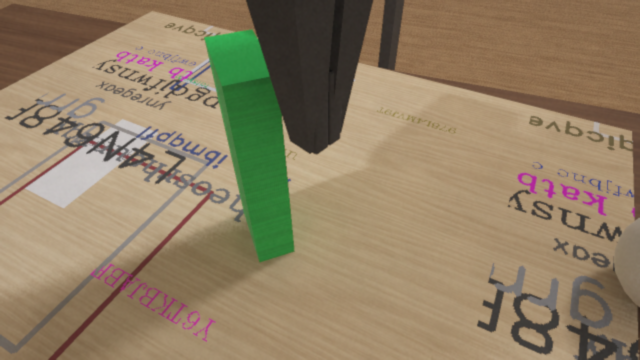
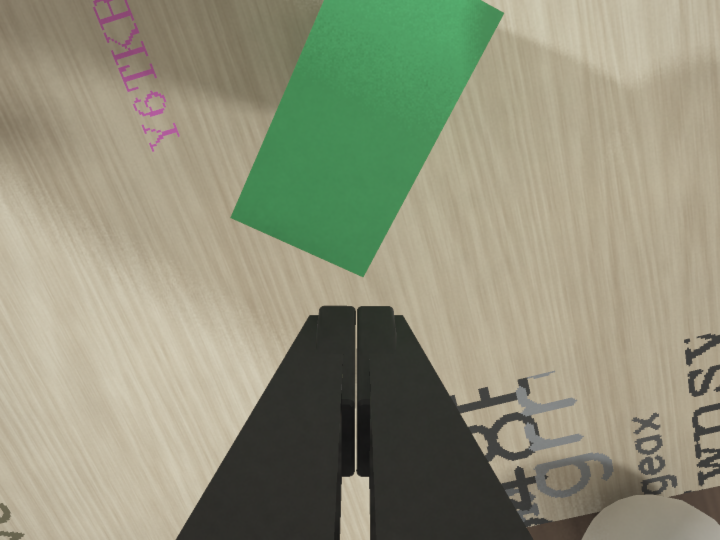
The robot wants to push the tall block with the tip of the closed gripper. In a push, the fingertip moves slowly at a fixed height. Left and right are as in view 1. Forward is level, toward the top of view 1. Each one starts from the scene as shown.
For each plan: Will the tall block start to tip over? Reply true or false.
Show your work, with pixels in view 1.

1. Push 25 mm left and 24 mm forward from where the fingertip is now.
Center of mass: (256, 160)
Path: (316, 139) to (254, 101)
The push is 92 mm up, and the edge of the base is 18 mm past the center of mass.
Tipping takes table friction over about 0.2, and most tables have more.
Answer: true

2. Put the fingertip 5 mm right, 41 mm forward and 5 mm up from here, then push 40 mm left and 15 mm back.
Center of mass: (256, 160)
Path: (328, 68) to (228, 88)
The push is 97 mm up, and the edge of the base is 10 mm past the center of mass.
Tipping takes table friction over about 0.1, and most tables have more.
Answer: true
